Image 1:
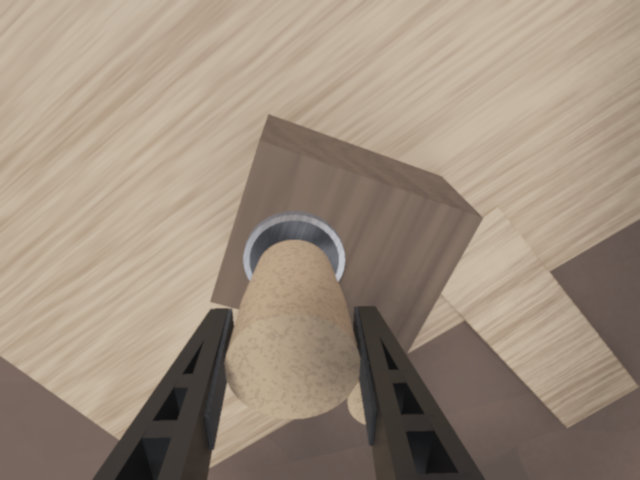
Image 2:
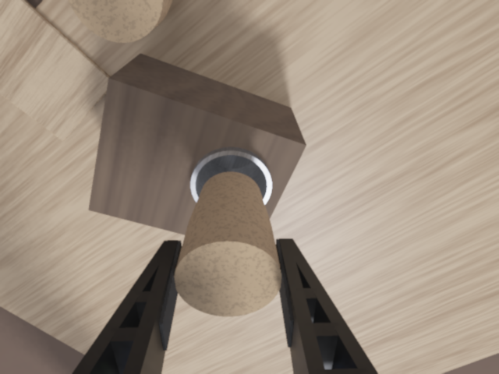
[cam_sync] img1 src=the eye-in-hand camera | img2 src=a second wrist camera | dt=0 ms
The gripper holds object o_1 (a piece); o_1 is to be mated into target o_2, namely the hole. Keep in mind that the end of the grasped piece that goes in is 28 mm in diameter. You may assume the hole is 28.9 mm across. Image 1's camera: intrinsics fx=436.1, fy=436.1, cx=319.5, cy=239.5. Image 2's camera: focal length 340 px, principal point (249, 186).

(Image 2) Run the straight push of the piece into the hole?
Yes. It's lined up and straight, so guide it straight in.
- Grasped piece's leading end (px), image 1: (294, 273)
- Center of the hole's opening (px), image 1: (294, 261)
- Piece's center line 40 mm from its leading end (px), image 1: (293, 364)
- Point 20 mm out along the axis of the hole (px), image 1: (294, 295)
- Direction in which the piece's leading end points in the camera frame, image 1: [-0.05, -0.43, 0.90]
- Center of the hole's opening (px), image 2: (231, 187)
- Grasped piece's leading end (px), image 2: (230, 198)
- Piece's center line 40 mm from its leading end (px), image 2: (228, 277)
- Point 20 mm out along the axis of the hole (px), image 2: (230, 217)
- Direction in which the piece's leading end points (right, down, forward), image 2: [-0.03, -0.53, 0.85]
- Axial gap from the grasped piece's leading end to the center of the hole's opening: 7.8 mm
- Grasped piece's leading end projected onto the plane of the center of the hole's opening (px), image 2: (231, 187)
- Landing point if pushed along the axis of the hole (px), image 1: (294, 261)

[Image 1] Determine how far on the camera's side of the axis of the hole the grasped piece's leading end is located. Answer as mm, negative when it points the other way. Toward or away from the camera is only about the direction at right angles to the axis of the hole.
0.0
